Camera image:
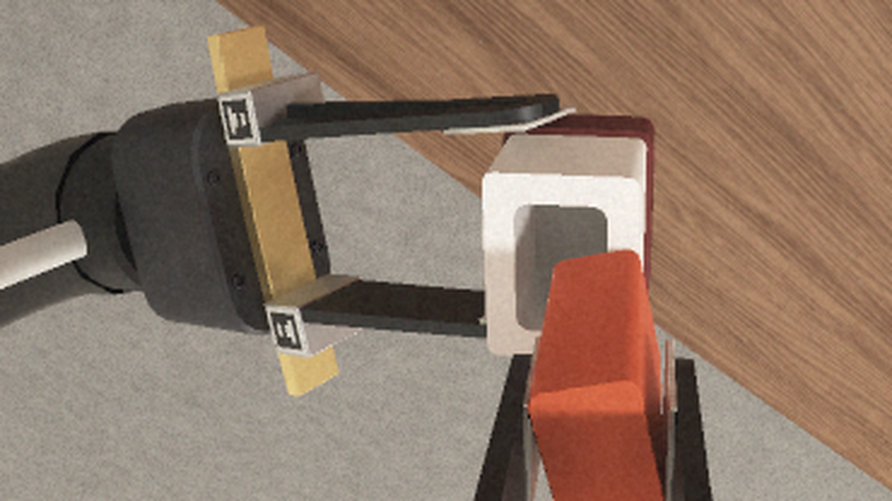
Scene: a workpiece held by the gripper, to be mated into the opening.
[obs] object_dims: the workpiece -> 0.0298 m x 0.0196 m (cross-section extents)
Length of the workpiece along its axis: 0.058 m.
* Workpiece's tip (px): (607, 314)
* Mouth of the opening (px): (560, 270)
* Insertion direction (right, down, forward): [0.06, -0.34, 0.94]
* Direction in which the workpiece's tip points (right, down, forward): [0.01, -0.34, 0.94]
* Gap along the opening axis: 1 mm
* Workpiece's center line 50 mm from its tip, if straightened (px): (585, 433)
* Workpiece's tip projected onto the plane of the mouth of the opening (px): (607, 312)
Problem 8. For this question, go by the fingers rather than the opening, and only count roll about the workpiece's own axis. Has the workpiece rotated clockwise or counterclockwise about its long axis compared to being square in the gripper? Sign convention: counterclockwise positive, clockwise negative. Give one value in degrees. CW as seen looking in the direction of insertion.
+12
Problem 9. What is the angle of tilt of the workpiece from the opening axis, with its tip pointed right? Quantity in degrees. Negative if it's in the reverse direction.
-3
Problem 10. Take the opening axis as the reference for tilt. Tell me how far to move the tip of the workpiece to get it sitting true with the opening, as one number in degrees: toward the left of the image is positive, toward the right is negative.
-3°
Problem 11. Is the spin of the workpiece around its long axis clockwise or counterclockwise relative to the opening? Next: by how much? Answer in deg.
Counterclockwise, 12°
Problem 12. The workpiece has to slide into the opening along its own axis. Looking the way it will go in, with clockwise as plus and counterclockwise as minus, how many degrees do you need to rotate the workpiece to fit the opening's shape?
+12°
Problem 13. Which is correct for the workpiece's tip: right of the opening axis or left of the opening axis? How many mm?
Right, 13 mm
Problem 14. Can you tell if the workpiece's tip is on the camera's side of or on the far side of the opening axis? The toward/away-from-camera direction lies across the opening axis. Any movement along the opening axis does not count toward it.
Far side
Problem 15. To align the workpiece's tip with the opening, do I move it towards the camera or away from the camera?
Towards
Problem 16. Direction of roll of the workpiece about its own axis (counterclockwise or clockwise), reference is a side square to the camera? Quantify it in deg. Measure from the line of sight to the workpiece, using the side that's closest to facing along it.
Counterclockwise, 15°
